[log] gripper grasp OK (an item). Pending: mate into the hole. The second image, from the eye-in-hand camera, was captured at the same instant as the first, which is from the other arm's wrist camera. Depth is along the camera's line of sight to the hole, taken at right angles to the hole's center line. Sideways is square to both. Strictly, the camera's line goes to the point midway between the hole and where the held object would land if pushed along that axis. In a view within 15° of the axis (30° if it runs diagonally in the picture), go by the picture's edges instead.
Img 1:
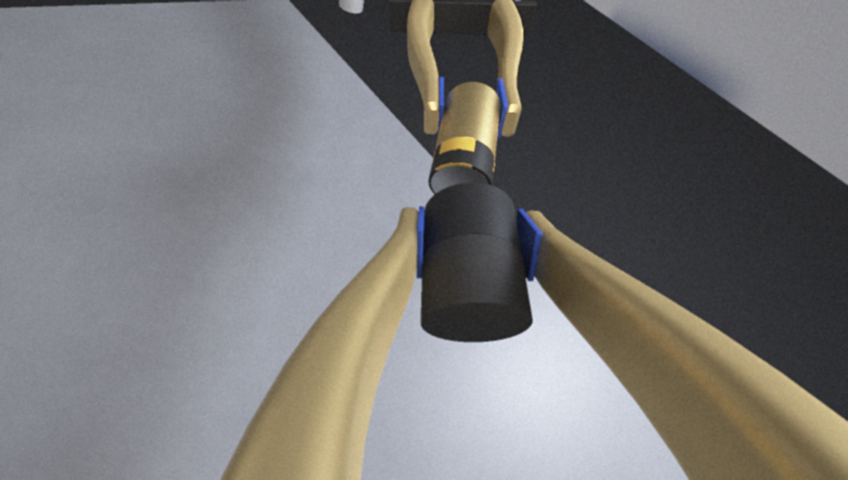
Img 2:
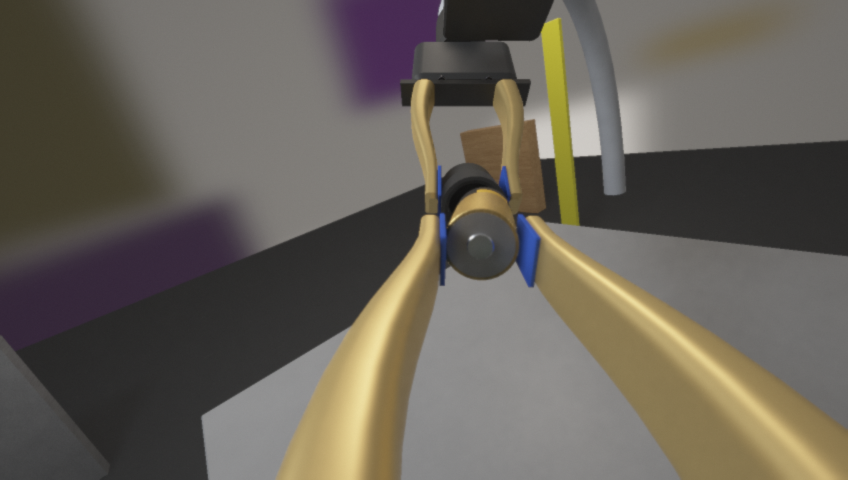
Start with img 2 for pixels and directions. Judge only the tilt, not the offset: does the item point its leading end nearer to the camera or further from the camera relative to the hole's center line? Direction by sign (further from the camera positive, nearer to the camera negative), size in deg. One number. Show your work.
Leading end at (483, 214)
50 mm back along its center line: (480, 246)
If it were straight, that would be at (502, 257)
The difference has a component of 17.6 px nearer to the camera
At about 2.65 px/mm, that's 17.6 / 2.65 = 6.6 mm
Its rear end leans asin(6.6 / 50) = 8° that way, so its leading end points further from the camera
Answer: 8
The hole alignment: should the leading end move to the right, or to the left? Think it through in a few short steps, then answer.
Leading end at (483, 214), hole at (474, 209)
Gap along the axis ≈ 13.1 mm
Pushed straight in, it lands at (480, 206)
Its miss has a component of 6.6 px to the right
Scale that way ≈ 1.95 px/mm
Offset = 6.6 / 1.95 = 3.4 mm
Answer: Left
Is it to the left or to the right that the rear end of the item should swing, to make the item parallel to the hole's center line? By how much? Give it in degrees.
Right, 6°
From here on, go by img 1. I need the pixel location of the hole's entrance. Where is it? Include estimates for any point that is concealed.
(468, 214)
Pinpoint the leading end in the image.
(459, 186)
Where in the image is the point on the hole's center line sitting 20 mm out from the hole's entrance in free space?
(465, 177)
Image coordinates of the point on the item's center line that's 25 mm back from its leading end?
(466, 143)
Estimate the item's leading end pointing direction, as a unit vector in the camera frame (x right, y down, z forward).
[-0.18, 0.85, -0.50]
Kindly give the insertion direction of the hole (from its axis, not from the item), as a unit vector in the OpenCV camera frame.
[-0.02, 0.82, -0.57]
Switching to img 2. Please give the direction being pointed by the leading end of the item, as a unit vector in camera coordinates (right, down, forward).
[0.19, -0.29, 0.94]
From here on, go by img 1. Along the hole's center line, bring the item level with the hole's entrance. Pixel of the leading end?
(460, 211)
